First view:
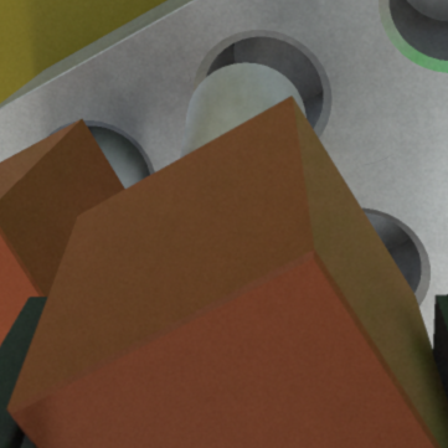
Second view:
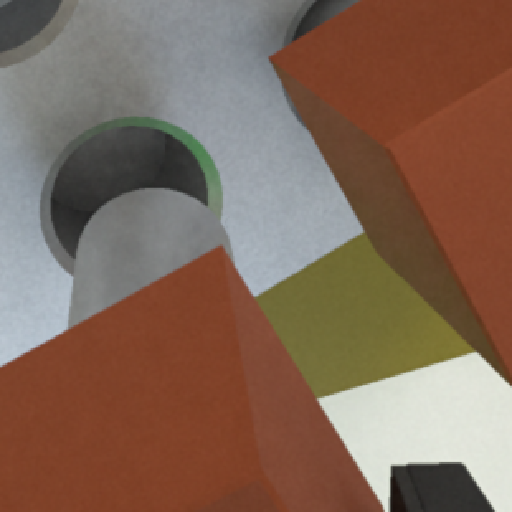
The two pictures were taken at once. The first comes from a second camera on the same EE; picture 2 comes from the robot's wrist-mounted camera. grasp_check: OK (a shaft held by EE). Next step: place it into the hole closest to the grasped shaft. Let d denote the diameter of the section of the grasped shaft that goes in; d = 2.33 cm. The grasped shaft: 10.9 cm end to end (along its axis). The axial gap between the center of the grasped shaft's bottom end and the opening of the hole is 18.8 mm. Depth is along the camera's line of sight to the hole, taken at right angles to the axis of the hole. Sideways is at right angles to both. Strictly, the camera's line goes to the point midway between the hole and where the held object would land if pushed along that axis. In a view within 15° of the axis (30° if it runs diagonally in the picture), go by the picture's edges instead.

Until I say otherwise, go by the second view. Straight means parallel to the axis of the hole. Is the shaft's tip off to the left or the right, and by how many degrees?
The right, 9°

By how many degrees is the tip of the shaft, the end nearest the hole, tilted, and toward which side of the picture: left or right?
9° to the right

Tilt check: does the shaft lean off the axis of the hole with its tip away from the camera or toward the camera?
away

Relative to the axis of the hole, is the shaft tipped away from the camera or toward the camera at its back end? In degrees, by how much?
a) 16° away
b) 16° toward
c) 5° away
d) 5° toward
d

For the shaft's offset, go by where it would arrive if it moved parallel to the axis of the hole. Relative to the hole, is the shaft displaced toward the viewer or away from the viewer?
Away from the viewer

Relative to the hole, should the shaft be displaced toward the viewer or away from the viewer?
Toward the viewer

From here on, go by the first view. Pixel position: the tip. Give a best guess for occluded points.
(245, 116)

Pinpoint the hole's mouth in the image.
(261, 98)

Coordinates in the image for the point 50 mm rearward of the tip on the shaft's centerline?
(246, 221)

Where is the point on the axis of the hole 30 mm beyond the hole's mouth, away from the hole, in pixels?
(235, 144)

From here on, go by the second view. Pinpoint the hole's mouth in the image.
(131, 207)

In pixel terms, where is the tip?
(153, 258)

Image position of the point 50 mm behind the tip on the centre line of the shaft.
(159, 406)

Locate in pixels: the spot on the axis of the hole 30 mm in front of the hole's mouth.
(168, 272)

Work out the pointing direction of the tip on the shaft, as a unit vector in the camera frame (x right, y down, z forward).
[0.07, -0.32, 0.94]

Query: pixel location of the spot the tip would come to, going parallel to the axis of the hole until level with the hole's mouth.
(132, 218)

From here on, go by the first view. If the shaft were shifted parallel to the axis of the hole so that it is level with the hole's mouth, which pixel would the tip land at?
(261, 89)

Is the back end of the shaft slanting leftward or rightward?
It slants rightward.

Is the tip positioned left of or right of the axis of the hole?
left
